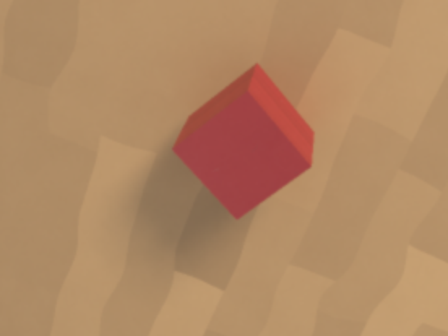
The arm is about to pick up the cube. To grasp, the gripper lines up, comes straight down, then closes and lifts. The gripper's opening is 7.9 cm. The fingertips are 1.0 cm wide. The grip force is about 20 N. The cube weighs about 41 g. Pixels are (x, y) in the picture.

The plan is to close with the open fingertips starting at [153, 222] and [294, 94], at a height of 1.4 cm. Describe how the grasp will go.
It's held firmly, and lifts cleanly.
